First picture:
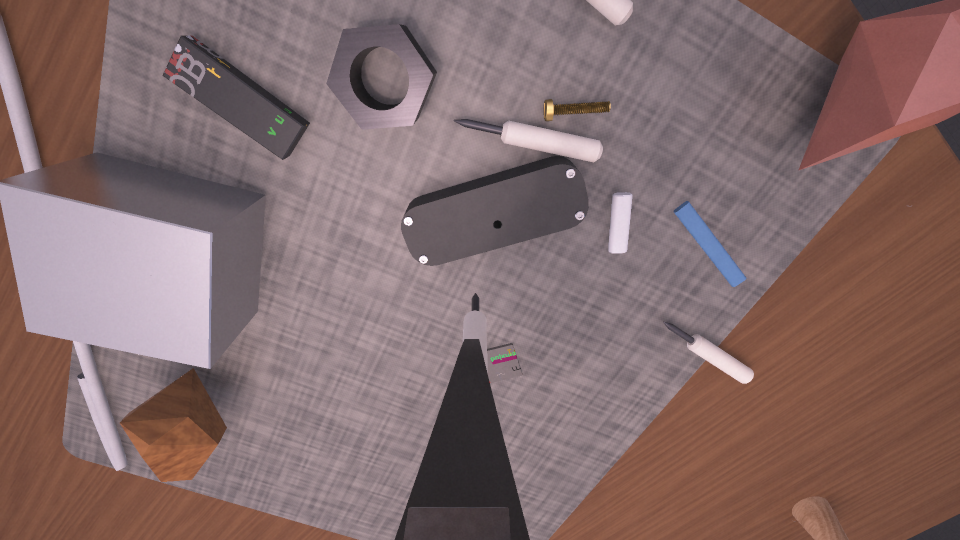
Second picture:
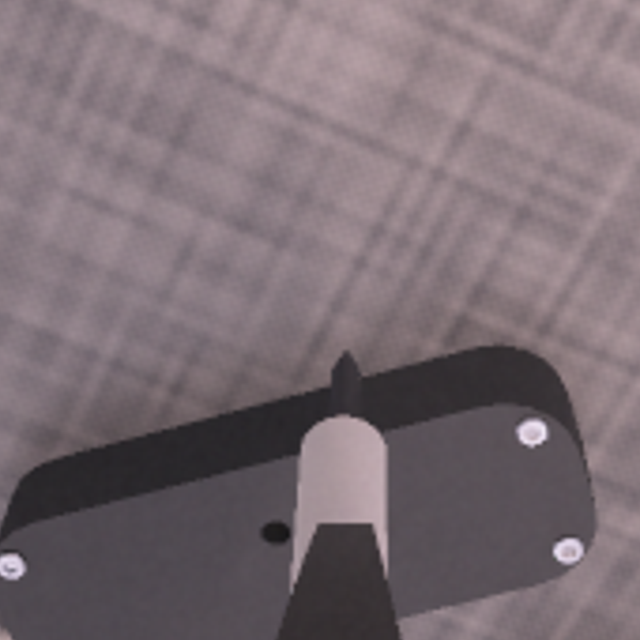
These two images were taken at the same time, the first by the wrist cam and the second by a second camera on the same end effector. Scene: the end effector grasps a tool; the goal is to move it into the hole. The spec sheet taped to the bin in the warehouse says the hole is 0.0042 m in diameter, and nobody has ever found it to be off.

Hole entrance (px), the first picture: (497, 224)
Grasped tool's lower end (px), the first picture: (475, 293)
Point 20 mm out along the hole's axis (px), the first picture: (499, 240)
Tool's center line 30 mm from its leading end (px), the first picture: (475, 326)
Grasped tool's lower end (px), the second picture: (346, 351)
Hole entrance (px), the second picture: (275, 534)
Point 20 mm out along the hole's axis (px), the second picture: (268, 621)
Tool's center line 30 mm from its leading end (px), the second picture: (342, 477)
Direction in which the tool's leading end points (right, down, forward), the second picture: [0.00, -0.45, 0.89]
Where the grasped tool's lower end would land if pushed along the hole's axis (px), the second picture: (347, 327)
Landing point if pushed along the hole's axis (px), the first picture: (475, 287)
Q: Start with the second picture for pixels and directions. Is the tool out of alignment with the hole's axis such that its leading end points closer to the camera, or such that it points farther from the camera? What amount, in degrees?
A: 0 degrees
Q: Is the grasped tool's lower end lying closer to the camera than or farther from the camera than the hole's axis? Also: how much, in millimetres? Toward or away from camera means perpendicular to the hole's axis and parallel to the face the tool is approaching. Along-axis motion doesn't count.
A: Closer, 35 mm
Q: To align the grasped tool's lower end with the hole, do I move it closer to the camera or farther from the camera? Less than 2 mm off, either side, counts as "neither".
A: Farther
